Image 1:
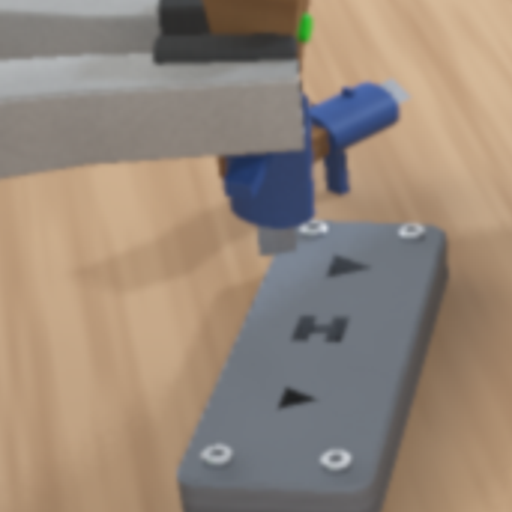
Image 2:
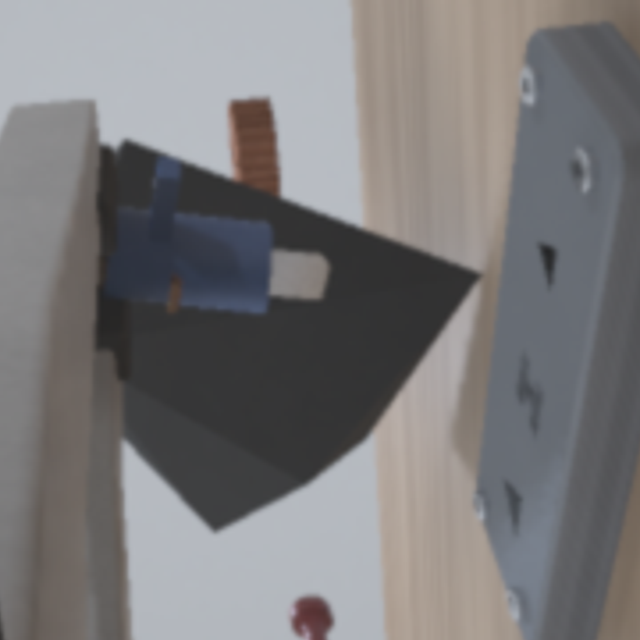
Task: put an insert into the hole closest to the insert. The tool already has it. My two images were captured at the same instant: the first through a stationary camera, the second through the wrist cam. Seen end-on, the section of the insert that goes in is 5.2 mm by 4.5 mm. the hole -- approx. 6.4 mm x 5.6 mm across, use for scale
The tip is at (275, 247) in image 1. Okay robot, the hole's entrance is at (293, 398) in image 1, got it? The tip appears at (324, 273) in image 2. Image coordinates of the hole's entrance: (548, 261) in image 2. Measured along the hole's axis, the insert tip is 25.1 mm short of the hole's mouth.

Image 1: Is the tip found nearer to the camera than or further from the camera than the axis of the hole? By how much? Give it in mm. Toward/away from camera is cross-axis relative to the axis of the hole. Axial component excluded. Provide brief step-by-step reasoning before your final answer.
Image 1: tip at (275, 247), hole at (293, 398)
Image 2: tip at (324, 273), hole at (548, 261)
Let g be the gap along the axis, d the offset away from image 1's camera, and s the offset to the right in image 1
s ≈ 0.0 mm
In image 1 it looks 20.8 mm out along the axis: 0.85 g + 0.52 d = 20.8
In image 2 it looks -1.1 mm across the axis (down is positive): 0.91 d - 0.42 s = -1.1
Solving: g = 25.2 mm, d = -1.2 mm
Final answer: Nearer, 1.2 mm
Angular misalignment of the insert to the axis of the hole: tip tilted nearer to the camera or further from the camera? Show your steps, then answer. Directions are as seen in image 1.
If it were straight, the insert would be seen about 63° from end-on
It's seen about 51° from end-on
Its back end leans 63 - 51 = 12° nearer to the camera, so its tip points further from the camera
Final answer: Further
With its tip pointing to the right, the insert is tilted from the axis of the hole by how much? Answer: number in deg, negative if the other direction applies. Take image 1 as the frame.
-2
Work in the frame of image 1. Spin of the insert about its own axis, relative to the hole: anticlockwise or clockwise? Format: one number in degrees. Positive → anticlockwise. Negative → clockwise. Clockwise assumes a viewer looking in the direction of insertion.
-6
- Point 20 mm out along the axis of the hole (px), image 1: (279, 276)
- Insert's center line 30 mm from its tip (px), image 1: (261, 57)
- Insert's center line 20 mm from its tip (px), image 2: (145, 255)
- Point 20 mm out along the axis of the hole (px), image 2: (370, 279)
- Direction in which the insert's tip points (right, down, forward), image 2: [0.99, 0.11, 0.05]
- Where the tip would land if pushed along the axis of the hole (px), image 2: (548, 250)
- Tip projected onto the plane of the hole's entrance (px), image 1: (294, 403)
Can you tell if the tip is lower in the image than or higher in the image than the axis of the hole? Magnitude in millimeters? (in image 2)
Higher, 1.1 mm
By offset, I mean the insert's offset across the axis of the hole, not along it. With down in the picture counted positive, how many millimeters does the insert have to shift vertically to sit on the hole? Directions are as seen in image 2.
1.1 mm
